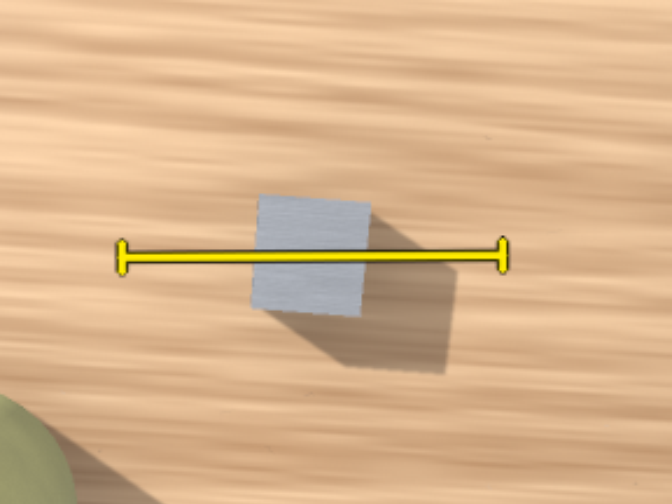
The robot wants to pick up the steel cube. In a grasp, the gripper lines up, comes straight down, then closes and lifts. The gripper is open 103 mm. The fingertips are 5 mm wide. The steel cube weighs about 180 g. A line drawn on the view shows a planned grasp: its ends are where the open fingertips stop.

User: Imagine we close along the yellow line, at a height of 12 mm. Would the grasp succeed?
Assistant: Yes
